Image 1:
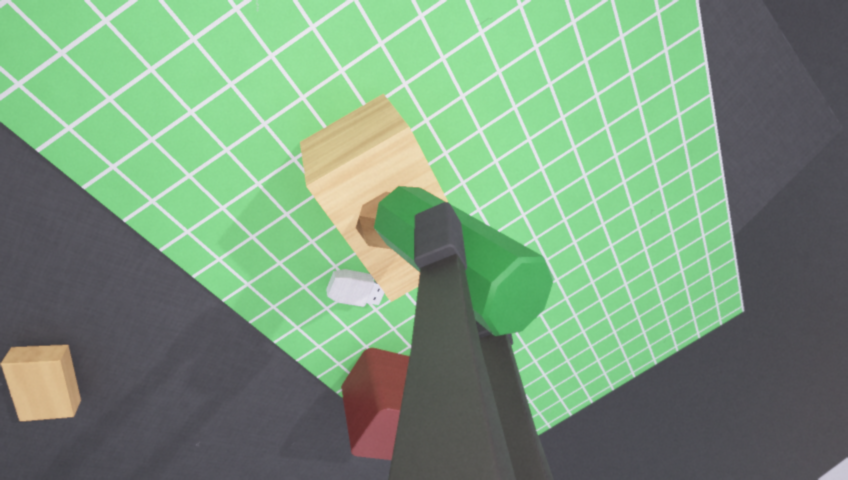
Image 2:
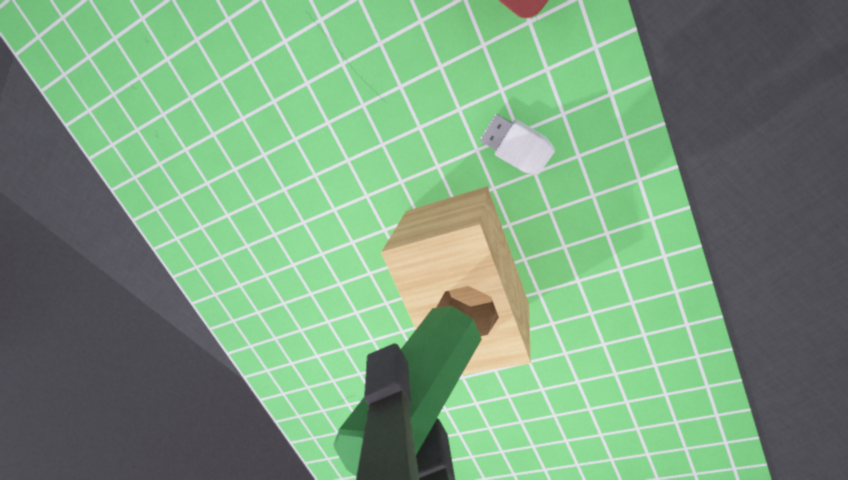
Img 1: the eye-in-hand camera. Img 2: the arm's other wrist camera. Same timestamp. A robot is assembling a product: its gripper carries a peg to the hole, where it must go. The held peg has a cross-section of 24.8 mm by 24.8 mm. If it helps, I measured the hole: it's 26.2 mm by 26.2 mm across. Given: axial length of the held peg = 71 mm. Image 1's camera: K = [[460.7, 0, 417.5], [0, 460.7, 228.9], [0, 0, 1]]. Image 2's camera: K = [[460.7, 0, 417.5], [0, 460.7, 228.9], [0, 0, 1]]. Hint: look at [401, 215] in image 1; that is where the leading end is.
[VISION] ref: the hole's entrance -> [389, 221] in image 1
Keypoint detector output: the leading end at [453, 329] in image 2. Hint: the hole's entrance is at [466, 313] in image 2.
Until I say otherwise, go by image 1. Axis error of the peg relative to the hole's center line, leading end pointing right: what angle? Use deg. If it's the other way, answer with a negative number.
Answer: -17
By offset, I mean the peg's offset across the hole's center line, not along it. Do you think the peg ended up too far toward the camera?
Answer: Yes
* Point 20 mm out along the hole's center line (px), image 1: [400, 247]
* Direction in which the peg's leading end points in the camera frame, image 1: [-0.51, -0.36, 0.78]
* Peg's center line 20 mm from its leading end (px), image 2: [434, 359]
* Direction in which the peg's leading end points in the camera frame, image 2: [0.46, -0.44, 0.77]
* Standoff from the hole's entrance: 5.5 mm
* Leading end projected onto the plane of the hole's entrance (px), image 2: [455, 321]
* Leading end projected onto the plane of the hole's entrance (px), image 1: [398, 208]
